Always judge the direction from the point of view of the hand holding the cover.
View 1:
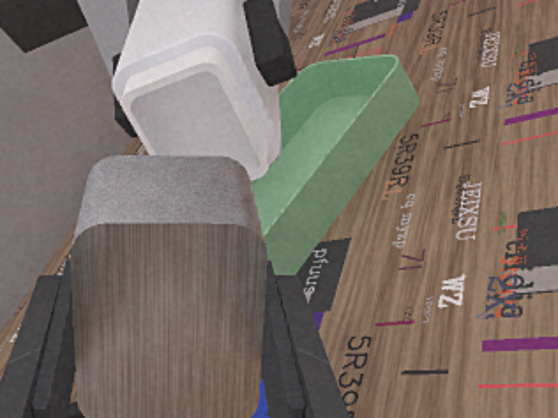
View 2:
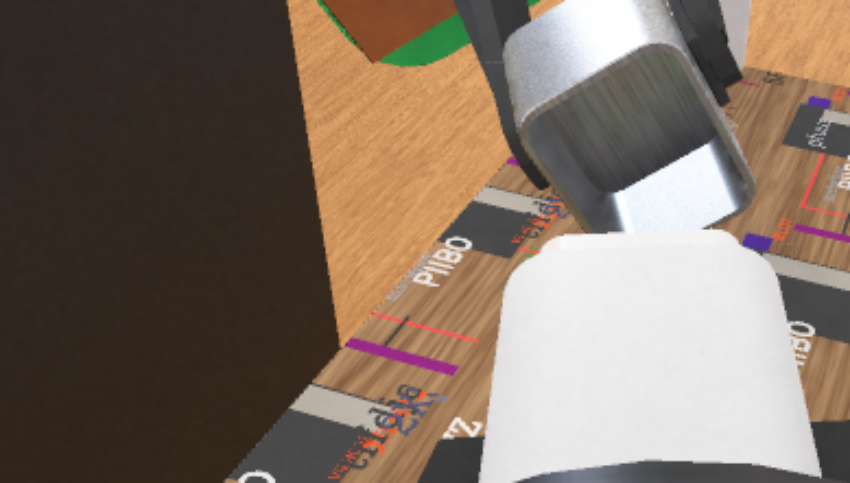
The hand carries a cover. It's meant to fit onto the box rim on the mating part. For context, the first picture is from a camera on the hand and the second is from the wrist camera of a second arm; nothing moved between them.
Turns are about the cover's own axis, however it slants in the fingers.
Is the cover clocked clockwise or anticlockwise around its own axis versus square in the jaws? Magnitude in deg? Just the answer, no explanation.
clockwise, 0.3°

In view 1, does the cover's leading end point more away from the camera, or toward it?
away
